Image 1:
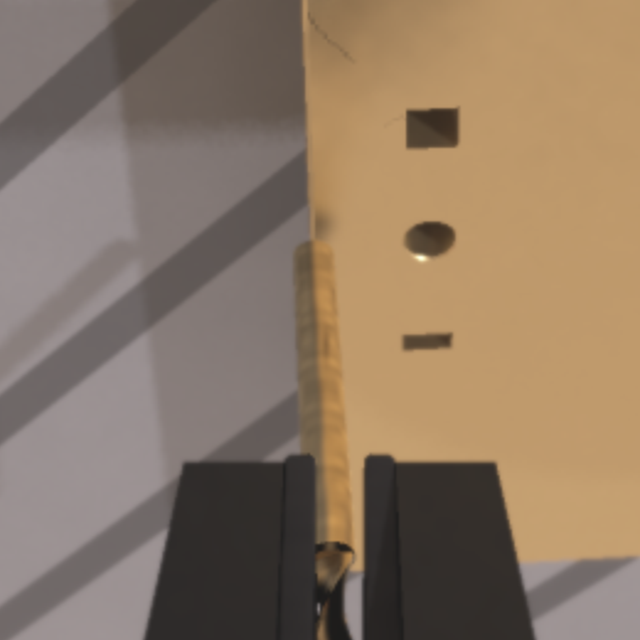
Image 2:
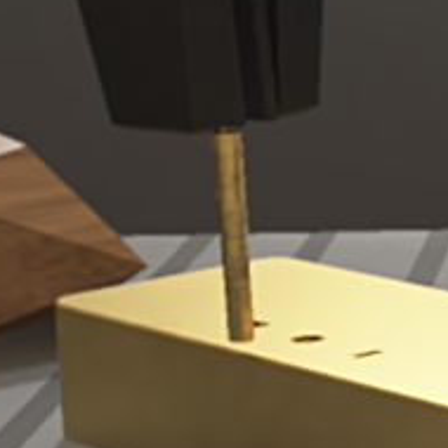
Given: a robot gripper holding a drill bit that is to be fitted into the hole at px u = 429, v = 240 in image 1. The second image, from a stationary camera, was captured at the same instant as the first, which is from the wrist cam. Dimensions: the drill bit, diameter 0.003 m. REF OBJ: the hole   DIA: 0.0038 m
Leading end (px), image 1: (313, 252)
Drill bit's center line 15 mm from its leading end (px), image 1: (323, 430)
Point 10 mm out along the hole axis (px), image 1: (444, 356)
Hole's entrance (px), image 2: (307, 338)
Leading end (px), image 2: (241, 341)
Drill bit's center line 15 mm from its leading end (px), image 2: (232, 210)
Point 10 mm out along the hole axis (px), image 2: (303, 253)
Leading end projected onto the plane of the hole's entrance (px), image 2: (242, 351)
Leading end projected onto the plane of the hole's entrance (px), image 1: (312, 240)
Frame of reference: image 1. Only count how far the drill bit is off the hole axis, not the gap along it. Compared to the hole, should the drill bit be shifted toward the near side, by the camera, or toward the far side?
Toward the far side, 1 mm.
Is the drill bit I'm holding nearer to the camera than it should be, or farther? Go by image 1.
It's nearer than it should be.
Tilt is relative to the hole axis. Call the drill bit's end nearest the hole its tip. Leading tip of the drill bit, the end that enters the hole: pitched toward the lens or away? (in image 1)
Away
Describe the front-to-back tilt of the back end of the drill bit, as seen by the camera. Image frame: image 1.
Leaning toward the camera
